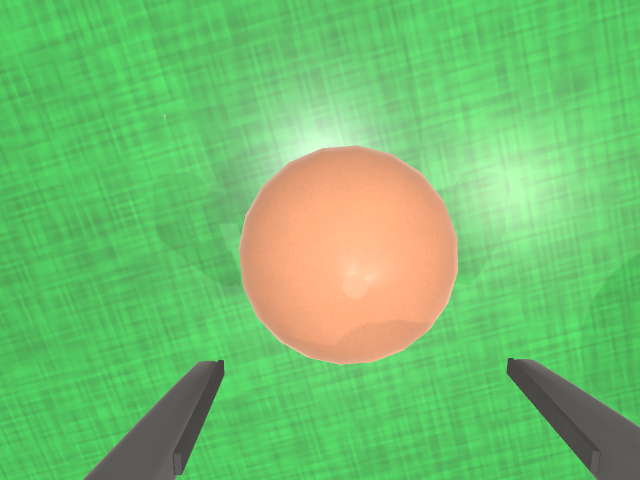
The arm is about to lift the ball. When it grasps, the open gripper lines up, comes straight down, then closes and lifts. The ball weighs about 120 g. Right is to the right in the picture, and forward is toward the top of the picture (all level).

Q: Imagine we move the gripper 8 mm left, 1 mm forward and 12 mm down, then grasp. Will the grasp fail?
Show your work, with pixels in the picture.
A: Open fingertips: [208, 347] and [468, 345]
Their height above the table: 42 mm
Way in: clear.
The fingers overlap it by 16 mm from their tips.
They meet a corner or a slope.
That's too steep for friction to hold.
Answer: Yes

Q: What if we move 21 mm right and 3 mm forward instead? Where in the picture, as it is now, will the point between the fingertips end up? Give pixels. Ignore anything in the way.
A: [432, 358]
